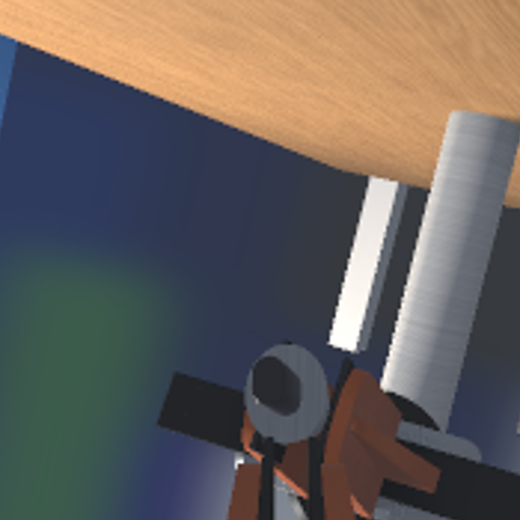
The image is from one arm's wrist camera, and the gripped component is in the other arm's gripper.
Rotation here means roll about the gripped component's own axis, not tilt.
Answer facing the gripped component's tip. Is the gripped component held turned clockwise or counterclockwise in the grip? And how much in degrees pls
16° counterclockwise
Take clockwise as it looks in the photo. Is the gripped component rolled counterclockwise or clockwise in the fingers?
counterclockwise
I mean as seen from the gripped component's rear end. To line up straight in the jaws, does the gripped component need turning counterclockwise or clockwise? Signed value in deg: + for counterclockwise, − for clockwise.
16
